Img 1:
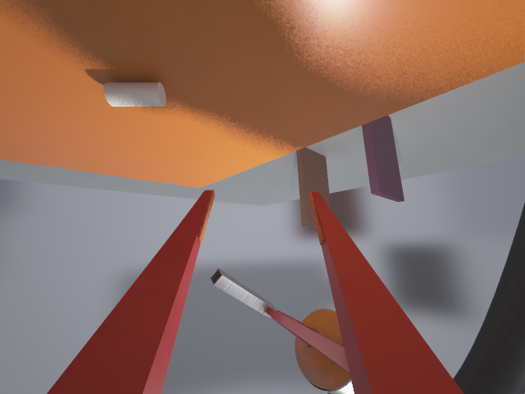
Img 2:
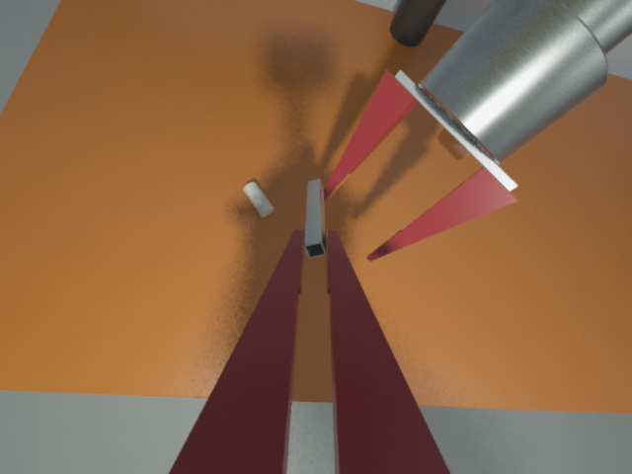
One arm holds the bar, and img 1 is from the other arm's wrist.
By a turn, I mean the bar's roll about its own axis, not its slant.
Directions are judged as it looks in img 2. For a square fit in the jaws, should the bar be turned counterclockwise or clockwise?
clockwise

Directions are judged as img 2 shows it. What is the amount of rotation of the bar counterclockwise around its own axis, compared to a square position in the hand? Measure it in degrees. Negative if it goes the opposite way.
+17

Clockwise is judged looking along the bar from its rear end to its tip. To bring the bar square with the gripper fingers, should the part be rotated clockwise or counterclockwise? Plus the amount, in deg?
clockwise, 17°

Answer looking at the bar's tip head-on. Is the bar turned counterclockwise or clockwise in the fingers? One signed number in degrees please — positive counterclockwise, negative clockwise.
-17
